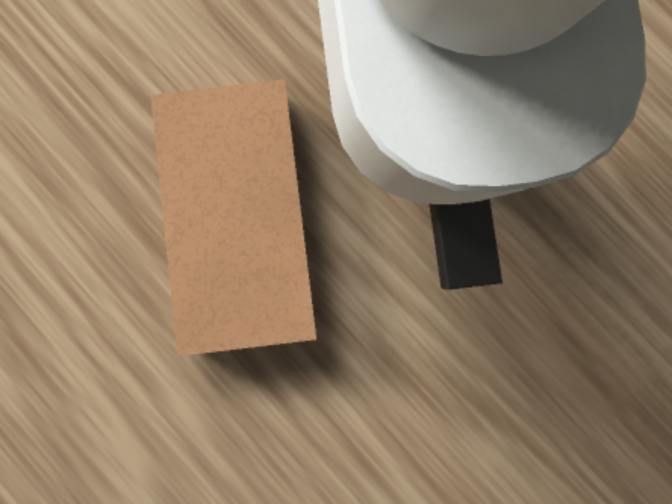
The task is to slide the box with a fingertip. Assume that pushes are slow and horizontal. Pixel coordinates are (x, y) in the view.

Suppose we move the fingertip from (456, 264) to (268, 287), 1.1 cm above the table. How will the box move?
It slides, and turns clockwise by about 20° (seen from above).

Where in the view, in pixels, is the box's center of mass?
(235, 216)

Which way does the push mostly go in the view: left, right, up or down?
left
